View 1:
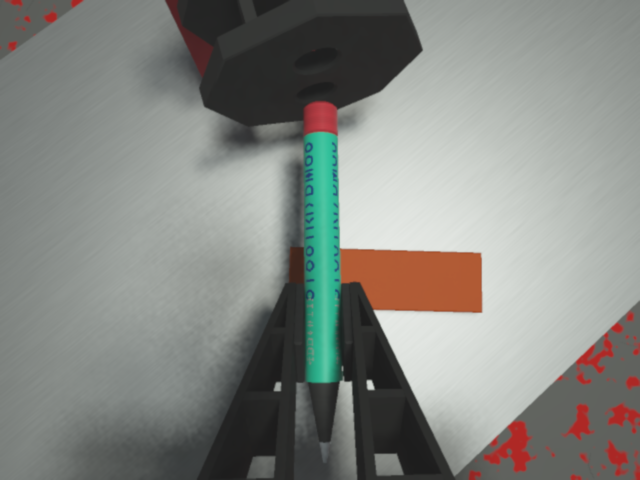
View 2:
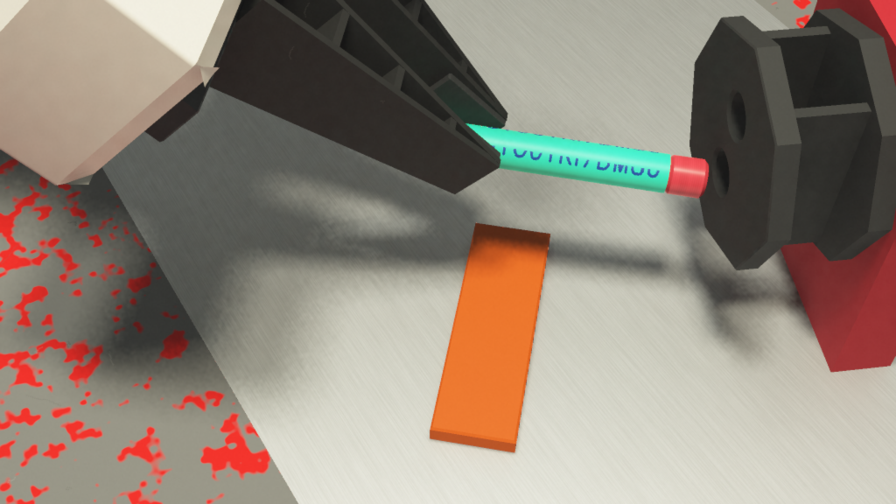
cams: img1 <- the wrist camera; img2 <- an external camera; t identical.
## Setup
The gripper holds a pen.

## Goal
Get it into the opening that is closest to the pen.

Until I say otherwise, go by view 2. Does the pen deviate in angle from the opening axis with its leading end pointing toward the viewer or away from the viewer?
Toward

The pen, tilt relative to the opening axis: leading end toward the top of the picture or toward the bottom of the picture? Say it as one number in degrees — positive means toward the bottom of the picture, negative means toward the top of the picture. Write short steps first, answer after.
Leading end at (704, 179)
50 mm back along its center line: (517, 151)
If it were straight, that would be at (517, 196)
The difference has a component of 45.6 px toward the top of the picture
At about 3.82 px/mm, that's 45.6 / 3.82 = 11.9 mm
Its tail end leans asin(11.9 / 50) = 14° that way, so its leading end points toward the bottom of the picture
Answer: 14

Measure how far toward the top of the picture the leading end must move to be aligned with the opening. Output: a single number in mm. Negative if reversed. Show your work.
Leading end at (704, 179), opening at (720, 172)
Gap along the axis ≈ 3.9 mm
Pushed straight in, it lands at (719, 178)
Its miss has a component of 5.7 px toward the bottom of the picture
Scale that way ≈ 3.8 px/mm
Offset = 5.7 / 3.8 = 1.5 mm
Answer: 1.5

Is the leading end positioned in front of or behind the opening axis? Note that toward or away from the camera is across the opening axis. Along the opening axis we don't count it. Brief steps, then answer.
View 2: leading end at (704, 179), opening at (720, 172)
View 1: leading end at (320, 107), opening at (316, 93)
Let g be the gap along the axis, d the offset away from view 2's camera, and s the offset downward in view 2
s ≈ 1.5 mm
In view 2 it looks 4.2 mm out along the axis: 0.95 g + 0.32 d = 4.2
In view 1 it looks -0.1 mm across the axis (right is positive): -0.76 d + 0.65 s = -0.1
Solving: g = 3.9 mm, d = 1.4 mm
Answer: Behind

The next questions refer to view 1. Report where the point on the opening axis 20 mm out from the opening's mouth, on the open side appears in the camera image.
(334, 154)

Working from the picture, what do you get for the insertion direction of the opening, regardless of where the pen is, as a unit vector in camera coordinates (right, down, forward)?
[-0.28, -0.95, 0.12]

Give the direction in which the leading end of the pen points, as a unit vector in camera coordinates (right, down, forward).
[-0.02, -0.98, 0.19]

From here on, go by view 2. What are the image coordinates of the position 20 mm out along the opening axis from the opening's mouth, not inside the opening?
(646, 179)

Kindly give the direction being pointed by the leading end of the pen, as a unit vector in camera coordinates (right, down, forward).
[0.99, 0.15, -0.03]

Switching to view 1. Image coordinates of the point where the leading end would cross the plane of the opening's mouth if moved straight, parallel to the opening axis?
(316, 95)

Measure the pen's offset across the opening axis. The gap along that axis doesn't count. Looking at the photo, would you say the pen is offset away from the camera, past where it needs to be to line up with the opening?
Yes
